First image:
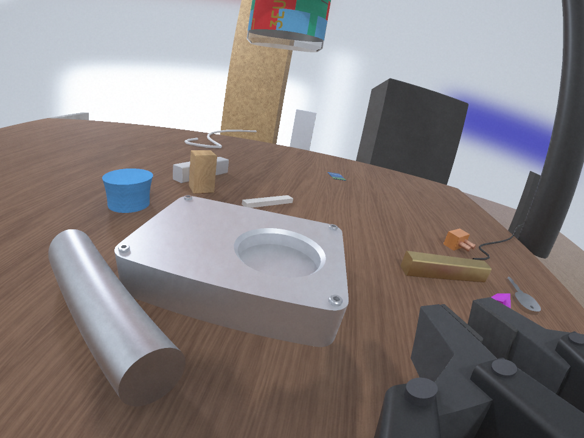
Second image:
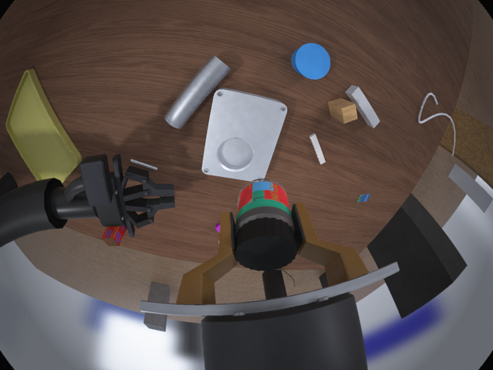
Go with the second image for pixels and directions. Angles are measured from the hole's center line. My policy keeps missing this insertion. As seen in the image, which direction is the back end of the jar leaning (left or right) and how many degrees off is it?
Left, 5.7 degrees
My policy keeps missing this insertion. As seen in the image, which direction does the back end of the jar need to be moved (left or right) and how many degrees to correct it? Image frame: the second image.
Right, 5.7 degrees
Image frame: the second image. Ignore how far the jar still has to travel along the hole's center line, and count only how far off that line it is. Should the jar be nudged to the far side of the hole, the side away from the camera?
Yes
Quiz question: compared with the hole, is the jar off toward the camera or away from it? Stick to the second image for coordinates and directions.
Toward it
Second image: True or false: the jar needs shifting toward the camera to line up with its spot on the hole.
False
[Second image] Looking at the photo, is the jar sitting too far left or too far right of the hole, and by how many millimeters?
Too far right, 17.8 mm
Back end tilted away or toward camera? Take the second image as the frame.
toward
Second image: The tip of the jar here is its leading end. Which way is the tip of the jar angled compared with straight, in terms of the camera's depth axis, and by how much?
Away from the camera, 2.9°
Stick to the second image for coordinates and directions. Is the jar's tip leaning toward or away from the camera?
It's leaning away from the camera.
